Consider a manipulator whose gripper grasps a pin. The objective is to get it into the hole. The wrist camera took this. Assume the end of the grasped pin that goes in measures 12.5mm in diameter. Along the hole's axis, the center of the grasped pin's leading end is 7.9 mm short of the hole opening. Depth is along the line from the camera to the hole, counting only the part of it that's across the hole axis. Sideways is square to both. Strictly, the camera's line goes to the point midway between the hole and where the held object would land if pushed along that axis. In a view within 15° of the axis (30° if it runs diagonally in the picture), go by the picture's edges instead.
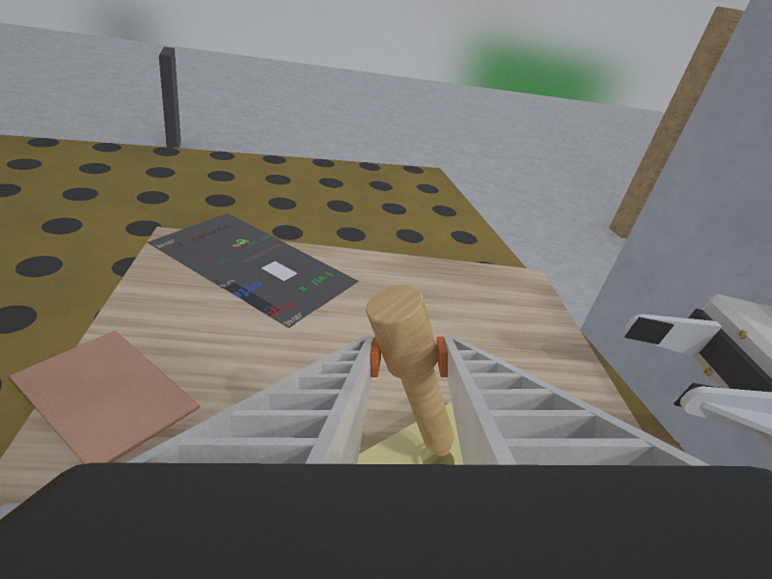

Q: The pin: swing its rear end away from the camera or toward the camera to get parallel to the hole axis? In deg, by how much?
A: away, 12.6 degrees
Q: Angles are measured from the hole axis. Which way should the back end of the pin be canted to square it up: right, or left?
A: It should be canted right.
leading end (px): (442, 448)
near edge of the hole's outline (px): (432, 472)
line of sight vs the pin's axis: 34.8 degrees
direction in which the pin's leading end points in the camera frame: [0.26, 0.77, 0.59]
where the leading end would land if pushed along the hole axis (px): (437, 460)
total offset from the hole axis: 1 mm
